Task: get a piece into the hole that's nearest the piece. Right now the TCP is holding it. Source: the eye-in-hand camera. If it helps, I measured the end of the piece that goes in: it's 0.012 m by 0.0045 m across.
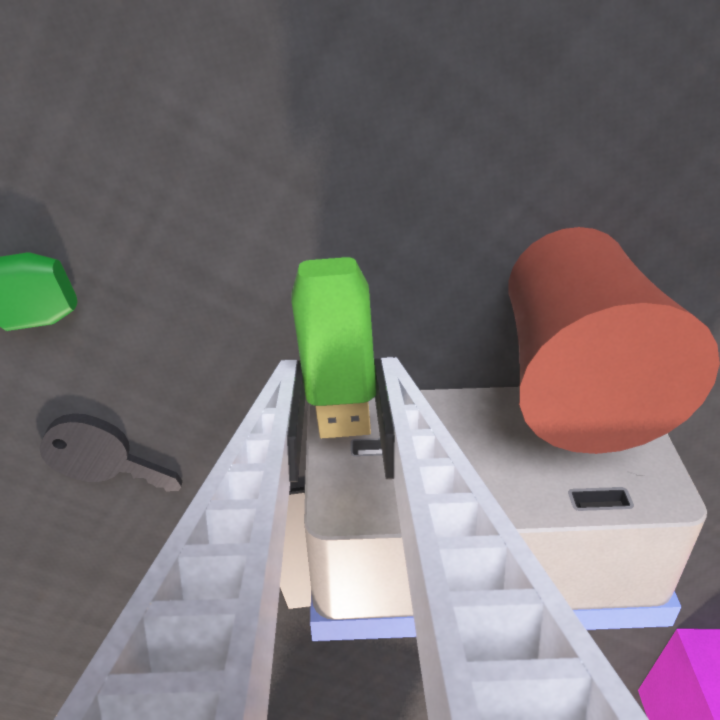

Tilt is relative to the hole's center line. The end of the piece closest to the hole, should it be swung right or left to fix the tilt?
It should be swung left.
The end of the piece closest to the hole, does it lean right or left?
It leans right.
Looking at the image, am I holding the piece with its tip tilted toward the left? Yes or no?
No
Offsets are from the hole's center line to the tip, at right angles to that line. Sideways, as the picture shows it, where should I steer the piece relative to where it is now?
Further right
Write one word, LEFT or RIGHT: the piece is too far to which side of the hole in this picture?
LEFT
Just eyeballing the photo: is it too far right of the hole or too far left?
It's too far left.
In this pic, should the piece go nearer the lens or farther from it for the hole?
Farther
